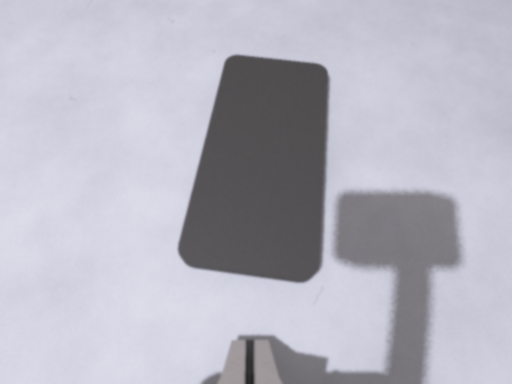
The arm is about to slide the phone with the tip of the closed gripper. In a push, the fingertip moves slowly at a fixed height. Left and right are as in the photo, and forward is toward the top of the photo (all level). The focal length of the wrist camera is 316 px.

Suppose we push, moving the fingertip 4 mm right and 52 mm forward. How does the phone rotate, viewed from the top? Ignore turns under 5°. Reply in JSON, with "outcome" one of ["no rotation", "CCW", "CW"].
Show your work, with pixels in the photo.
The push goes from (249, 343) to (258, 227).
In the photo, it goes mostly up.
The center of mass is at (263, 150).
The push's line passes through the center of mass.
Pushing up, through the center of mass, slides it with almost no turn.
Answer: {"outcome": "no rotation"}

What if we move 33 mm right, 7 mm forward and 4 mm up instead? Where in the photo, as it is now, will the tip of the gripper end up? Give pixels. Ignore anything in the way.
(328, 324)
